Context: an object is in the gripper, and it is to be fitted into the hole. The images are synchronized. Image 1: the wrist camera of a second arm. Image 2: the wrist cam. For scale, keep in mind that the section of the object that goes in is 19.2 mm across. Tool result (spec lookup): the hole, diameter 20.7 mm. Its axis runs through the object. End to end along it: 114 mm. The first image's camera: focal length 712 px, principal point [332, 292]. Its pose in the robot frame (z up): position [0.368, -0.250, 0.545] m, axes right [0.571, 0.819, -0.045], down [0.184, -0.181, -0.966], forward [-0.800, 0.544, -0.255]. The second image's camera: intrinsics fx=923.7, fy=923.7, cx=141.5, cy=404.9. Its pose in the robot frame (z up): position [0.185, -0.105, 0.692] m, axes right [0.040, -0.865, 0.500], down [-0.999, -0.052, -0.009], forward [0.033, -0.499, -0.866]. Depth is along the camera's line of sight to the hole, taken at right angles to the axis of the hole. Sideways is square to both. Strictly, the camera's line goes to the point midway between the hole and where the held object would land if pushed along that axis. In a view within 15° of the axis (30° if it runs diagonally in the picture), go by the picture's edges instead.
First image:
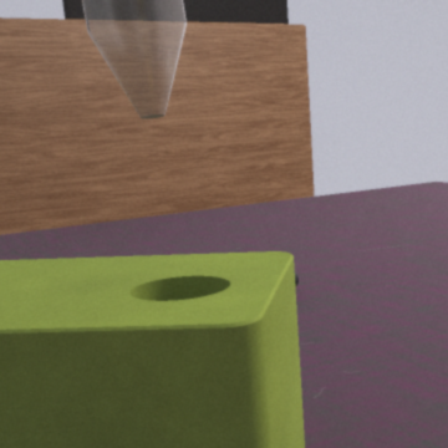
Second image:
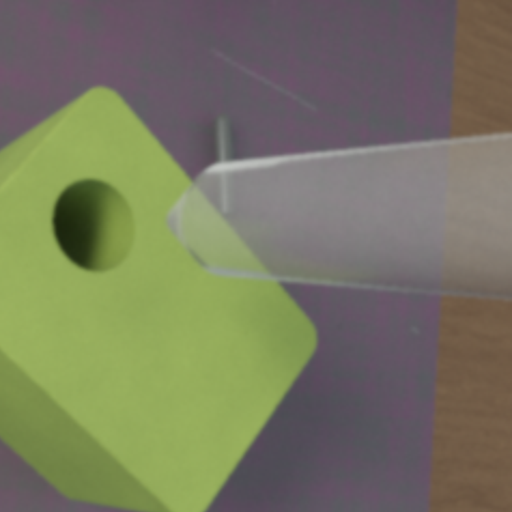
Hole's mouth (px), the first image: [180, 287]
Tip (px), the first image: [153, 116]
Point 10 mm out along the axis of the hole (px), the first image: [175, 240]
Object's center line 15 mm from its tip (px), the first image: [139, 40]
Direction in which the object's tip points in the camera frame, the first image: [0.15, 0.98, 0.11]
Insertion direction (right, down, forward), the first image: [0.04, 0.97, 0.25]
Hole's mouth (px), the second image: [94, 225]
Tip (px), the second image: [177, 220]
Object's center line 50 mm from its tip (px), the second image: [359, 218]
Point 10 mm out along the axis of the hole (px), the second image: [116, 217]
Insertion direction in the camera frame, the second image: [-0.50, 0.01, 0.87]
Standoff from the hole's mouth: 34.6 mm
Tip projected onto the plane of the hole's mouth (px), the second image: [93, 248]
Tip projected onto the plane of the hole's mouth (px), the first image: [170, 283]
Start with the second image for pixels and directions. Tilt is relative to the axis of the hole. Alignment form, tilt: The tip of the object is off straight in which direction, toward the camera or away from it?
The tip is off straight by 4.4° away from the camera.
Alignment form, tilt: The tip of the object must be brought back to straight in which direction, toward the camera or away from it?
The tip must be brought back 4.4° toward the camera.
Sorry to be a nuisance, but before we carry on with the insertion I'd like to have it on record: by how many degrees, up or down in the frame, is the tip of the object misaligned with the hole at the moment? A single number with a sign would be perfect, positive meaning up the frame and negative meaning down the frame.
+9.2°
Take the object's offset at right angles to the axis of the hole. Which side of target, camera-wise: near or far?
Near.
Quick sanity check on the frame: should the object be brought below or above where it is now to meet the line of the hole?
Above
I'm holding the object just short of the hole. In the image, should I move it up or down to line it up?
up
